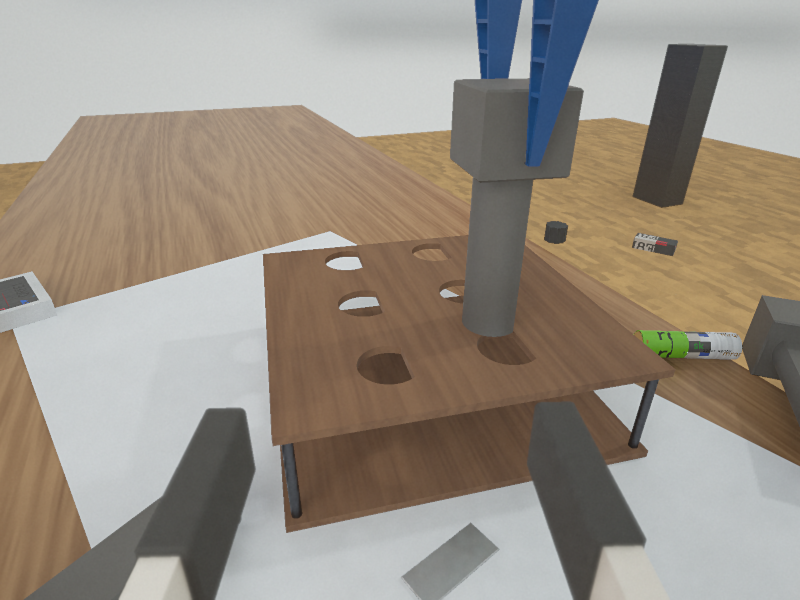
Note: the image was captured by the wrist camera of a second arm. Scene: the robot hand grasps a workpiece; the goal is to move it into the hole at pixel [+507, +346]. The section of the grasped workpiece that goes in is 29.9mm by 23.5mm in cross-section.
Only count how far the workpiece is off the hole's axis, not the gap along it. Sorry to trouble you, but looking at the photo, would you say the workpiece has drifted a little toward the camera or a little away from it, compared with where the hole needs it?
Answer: away

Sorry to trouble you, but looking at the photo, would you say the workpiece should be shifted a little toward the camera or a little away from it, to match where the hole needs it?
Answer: toward

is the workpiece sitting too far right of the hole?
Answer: no

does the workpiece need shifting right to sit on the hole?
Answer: yes

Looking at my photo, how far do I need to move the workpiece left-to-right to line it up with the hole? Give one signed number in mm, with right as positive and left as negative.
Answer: +11 mm
